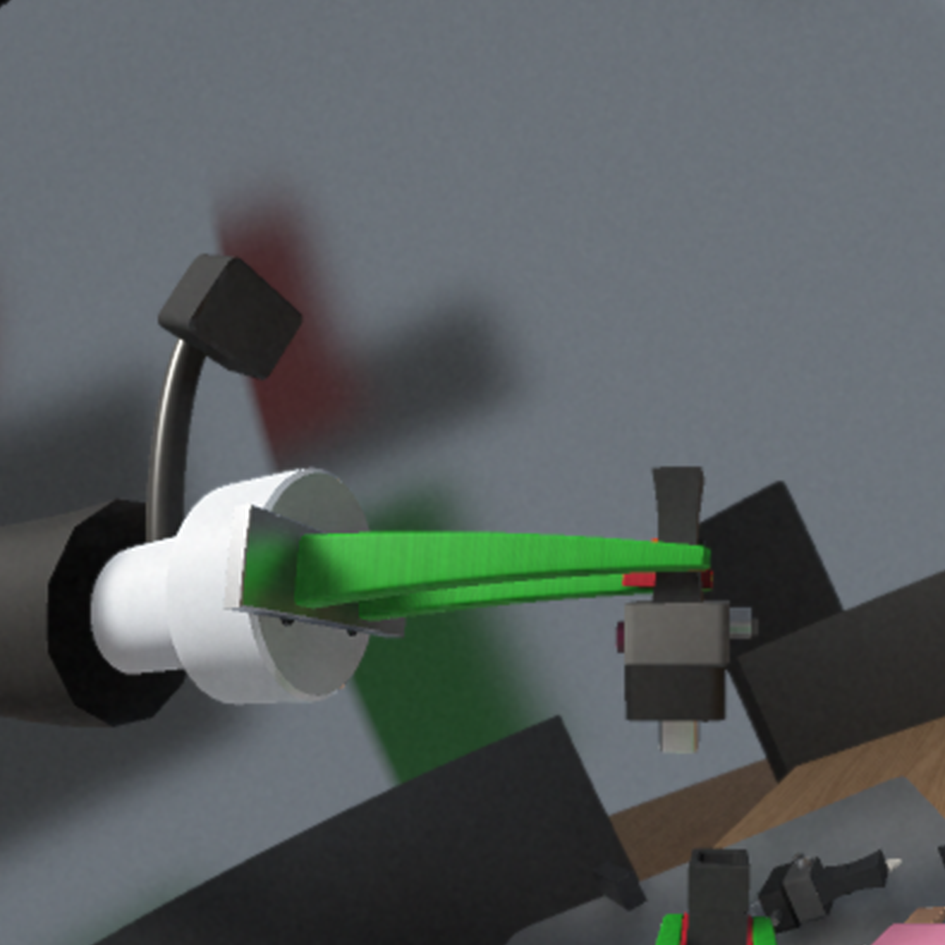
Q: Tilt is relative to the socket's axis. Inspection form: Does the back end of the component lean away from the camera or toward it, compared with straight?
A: The back end leans 11° toward the camera.
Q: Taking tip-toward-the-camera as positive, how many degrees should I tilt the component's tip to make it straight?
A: 11 degrees
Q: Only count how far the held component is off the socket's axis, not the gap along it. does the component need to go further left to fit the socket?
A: no
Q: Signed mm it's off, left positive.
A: 10.9 mm
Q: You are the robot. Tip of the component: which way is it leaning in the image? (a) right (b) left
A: a
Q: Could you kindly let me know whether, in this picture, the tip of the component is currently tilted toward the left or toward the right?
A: The tip is tilted toward the right.
